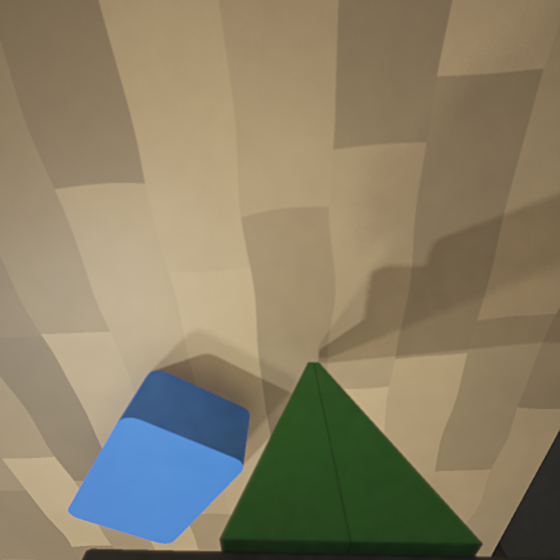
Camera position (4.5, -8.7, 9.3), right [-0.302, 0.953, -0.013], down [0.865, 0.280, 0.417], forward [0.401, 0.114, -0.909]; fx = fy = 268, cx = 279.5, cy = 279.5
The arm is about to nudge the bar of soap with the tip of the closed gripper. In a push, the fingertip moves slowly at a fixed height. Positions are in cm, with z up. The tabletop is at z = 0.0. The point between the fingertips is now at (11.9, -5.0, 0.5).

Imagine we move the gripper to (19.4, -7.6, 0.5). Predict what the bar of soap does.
It slides, and turns clockwise by about 30° (seen from above).

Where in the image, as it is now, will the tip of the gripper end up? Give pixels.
(216, 460)

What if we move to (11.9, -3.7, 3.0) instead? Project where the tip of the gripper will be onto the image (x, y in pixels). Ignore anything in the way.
(355, 428)
